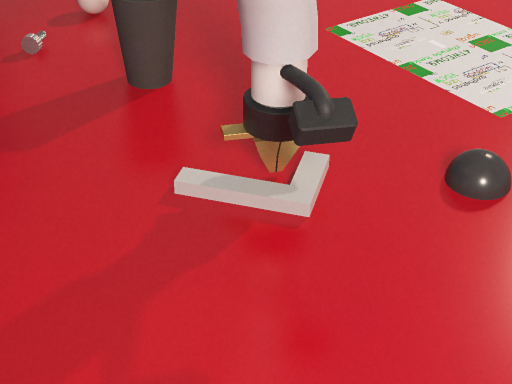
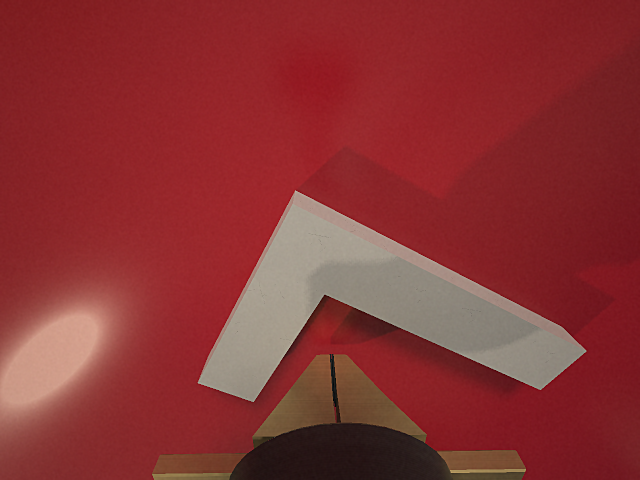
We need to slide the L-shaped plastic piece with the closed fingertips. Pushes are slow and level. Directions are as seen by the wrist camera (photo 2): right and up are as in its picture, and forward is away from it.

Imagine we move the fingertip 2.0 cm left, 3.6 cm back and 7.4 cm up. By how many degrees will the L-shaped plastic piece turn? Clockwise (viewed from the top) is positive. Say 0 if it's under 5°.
44

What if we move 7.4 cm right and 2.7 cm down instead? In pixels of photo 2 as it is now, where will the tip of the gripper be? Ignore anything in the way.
(503, 421)

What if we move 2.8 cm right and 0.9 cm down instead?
(396, 377)

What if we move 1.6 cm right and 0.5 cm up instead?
(368, 344)

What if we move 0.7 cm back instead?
(332, 363)
